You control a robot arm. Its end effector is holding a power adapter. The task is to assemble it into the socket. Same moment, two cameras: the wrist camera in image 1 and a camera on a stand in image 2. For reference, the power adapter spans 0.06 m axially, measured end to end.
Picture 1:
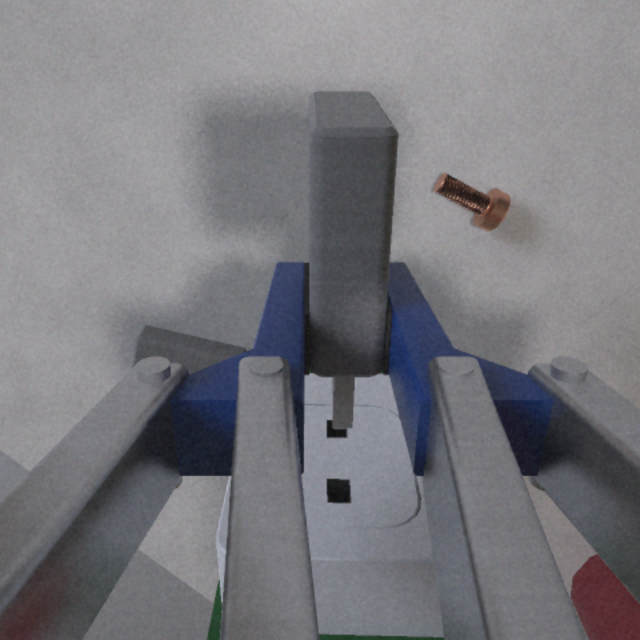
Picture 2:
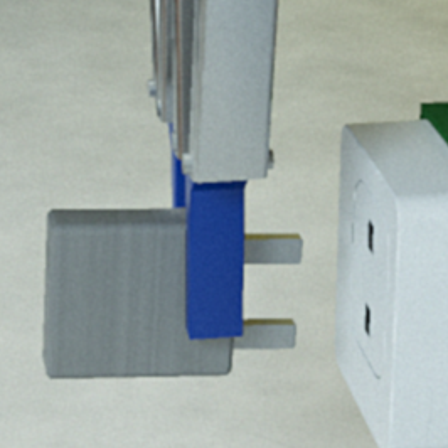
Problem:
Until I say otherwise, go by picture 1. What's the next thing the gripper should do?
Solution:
Tilt the power adapter's tail end 3° further from the camera, pivoting on its tip. Shift the power adapter 2 mm nearer to the camera. Then slide it straight in.
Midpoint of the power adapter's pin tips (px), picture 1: [339, 388]
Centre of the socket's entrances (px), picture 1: [337, 457]
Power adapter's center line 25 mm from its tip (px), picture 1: [342, 287]
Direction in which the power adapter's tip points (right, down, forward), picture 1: [0.00, 0.88, 0.47]
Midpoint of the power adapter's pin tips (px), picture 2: [297, 291]
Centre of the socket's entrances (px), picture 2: [369, 278]
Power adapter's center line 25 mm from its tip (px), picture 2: [194, 292]
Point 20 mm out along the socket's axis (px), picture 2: [287, 283]
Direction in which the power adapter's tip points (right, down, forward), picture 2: [0.99, 0.00, 0.16]
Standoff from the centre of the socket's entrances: 17 mm
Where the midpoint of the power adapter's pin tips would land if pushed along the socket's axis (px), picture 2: [368, 286]
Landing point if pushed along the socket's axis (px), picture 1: [337, 451]

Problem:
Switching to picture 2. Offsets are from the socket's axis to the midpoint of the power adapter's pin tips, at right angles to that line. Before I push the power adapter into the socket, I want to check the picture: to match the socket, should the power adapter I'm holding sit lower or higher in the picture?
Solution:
higher

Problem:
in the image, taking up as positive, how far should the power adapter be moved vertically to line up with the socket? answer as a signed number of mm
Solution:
+2 mm
